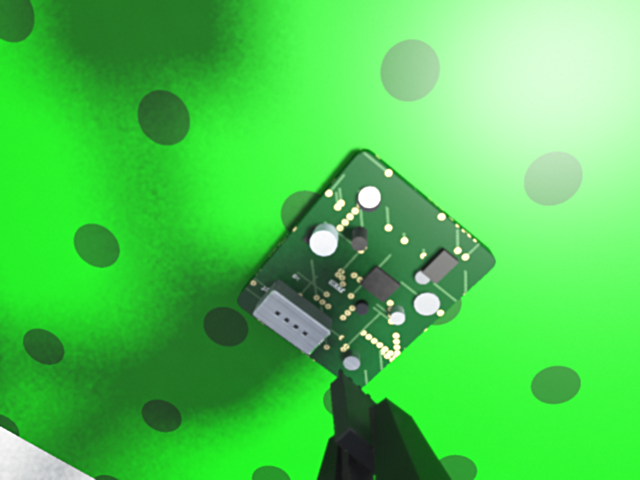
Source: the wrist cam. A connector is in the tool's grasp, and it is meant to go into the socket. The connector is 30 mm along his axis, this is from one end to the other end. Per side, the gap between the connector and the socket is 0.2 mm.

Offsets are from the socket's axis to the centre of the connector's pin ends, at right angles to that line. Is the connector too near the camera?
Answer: No
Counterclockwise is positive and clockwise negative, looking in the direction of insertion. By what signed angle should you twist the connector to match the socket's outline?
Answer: +6°
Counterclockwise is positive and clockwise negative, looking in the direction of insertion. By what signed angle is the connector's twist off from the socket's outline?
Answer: -6°
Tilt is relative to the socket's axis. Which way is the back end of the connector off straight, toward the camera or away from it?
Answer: Toward the camera, by 11°.
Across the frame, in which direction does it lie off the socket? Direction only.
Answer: right
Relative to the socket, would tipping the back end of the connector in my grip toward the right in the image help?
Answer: No
